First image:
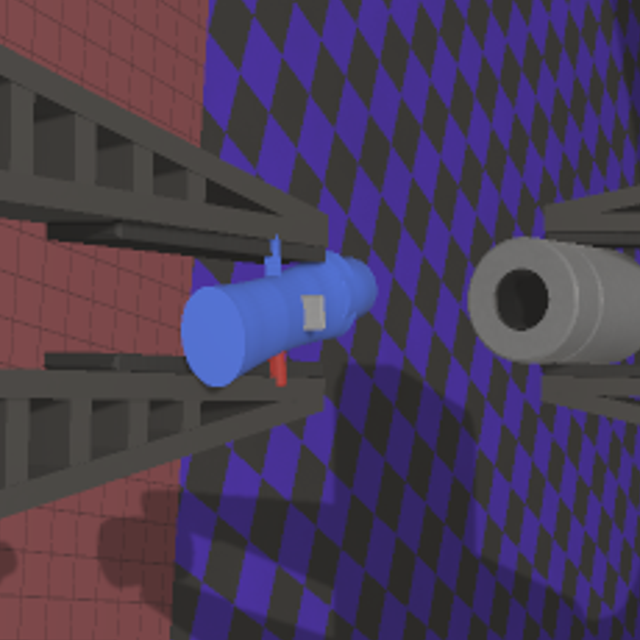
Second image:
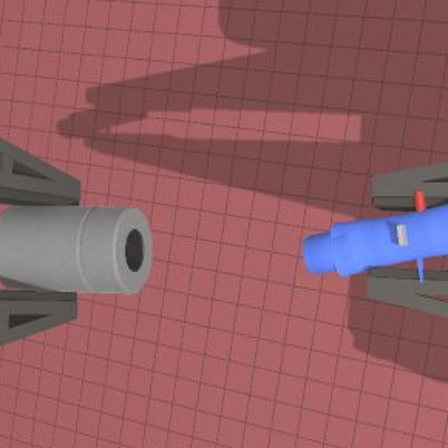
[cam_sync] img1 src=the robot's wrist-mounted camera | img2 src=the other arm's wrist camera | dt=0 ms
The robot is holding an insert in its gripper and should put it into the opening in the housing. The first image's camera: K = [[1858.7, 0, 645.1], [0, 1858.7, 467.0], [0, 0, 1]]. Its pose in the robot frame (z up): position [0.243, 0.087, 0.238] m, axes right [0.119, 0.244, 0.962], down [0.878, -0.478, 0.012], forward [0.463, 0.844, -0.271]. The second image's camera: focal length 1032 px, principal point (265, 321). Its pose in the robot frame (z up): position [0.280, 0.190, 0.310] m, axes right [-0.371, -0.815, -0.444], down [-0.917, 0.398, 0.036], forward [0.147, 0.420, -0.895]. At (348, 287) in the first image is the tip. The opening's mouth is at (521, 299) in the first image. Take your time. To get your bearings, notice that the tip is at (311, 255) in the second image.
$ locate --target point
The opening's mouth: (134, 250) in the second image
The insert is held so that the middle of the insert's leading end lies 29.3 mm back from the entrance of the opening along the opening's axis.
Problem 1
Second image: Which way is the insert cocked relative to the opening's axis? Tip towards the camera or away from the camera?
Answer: away
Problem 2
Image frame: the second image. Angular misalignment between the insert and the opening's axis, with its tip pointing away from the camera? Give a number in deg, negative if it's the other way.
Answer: 11
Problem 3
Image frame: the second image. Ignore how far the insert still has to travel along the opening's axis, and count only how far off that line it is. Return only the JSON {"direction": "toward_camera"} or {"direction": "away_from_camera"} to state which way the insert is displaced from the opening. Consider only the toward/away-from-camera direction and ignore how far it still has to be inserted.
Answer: {"direction": "away_from_camera"}
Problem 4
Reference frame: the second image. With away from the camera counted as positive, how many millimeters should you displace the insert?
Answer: -4.9 mm
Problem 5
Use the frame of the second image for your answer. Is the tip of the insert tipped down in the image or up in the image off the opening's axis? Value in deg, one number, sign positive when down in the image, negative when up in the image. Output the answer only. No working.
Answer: 11
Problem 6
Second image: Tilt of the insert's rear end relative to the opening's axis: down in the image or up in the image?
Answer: up
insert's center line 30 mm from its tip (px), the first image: (222, 333)
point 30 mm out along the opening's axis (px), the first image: (385, 288)
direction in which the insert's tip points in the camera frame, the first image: [0.21, -0.22, 0.95]
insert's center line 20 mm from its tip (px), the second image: (427, 233)
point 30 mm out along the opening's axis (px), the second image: (307, 253)
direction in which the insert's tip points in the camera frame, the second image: [-0.86, 0.13, 0.49]
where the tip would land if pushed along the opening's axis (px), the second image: (147, 252)
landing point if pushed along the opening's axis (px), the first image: (484, 299)
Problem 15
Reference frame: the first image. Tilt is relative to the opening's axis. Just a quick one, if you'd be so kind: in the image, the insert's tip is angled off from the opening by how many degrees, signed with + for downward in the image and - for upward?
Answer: -9°
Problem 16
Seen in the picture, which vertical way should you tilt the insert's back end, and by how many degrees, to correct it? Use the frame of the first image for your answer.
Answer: Up, 9°
